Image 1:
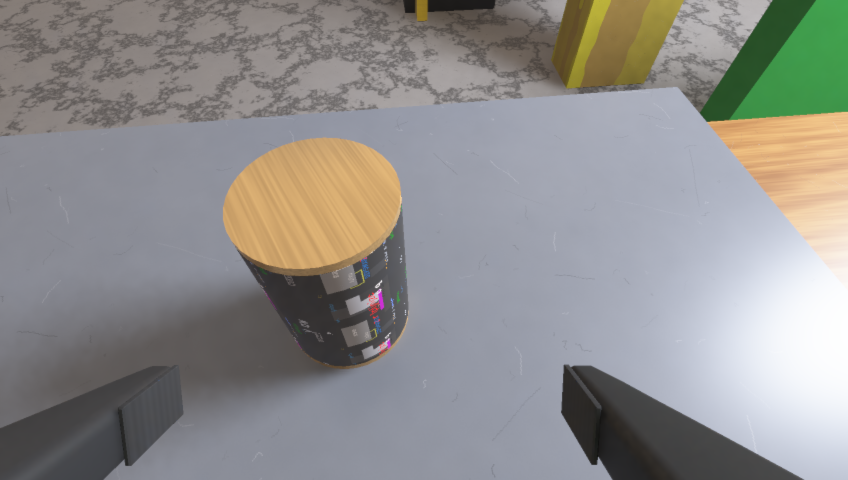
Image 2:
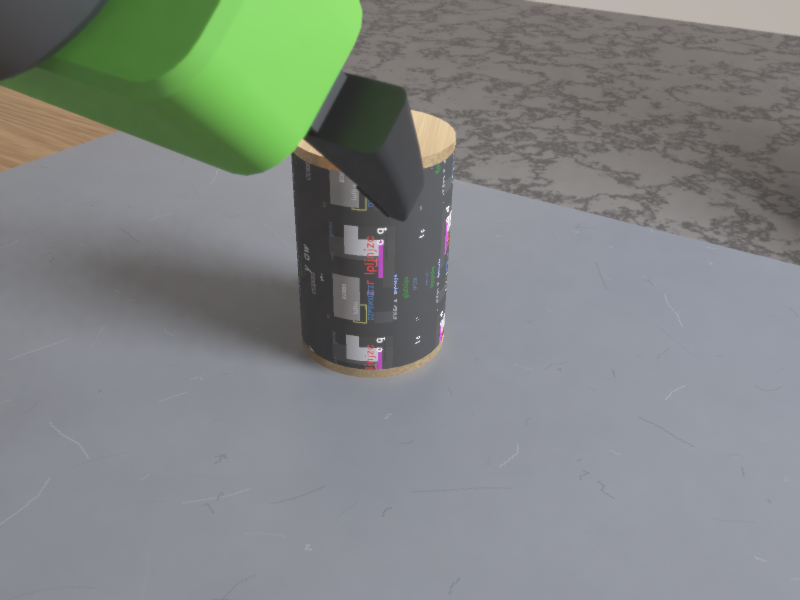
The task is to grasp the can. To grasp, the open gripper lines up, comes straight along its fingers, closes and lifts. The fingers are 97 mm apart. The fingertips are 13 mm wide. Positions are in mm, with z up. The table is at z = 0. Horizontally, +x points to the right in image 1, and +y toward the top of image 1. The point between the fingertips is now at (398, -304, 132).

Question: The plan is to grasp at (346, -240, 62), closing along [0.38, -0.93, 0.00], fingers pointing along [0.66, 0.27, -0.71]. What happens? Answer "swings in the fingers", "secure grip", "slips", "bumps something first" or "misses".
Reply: slips
